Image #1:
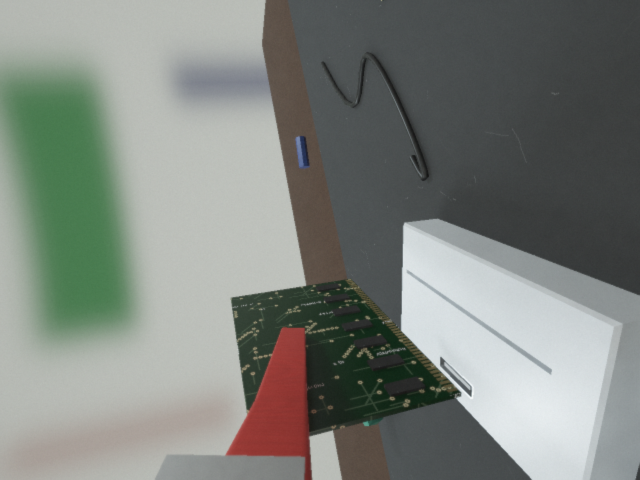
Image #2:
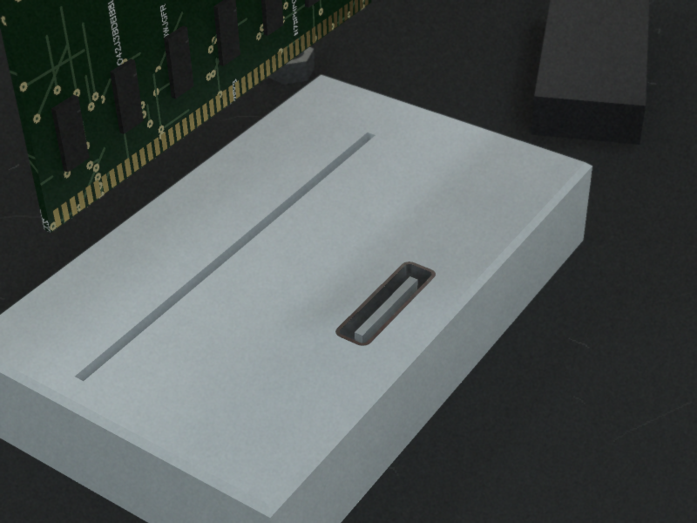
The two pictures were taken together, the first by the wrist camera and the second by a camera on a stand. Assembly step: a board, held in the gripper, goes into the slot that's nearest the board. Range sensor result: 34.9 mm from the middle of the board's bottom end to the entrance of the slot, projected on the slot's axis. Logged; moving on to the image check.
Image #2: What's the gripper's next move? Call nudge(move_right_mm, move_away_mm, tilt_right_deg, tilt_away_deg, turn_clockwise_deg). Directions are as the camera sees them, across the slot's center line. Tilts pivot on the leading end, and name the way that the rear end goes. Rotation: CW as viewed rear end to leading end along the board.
nudge(0.1, 0.2, 0, 0, 0)
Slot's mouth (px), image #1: (459, 308)
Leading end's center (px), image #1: (391, 321)
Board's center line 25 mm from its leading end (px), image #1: (337, 331)
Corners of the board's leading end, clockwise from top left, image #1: (352, 280), (457, 387), (456, 391), (352, 282)
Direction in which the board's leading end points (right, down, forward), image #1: [0.96, -0.12, 0.25]
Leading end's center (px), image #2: (228, 102)
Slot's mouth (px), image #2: (242, 241)
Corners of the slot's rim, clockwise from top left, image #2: (81, 370), (362, 136), (371, 138), (90, 375)
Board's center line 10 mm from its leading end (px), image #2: (224, 57)
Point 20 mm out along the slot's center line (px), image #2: (235, 164)
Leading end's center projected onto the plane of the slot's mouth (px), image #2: (242, 242)
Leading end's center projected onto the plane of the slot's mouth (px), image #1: (459, 308)
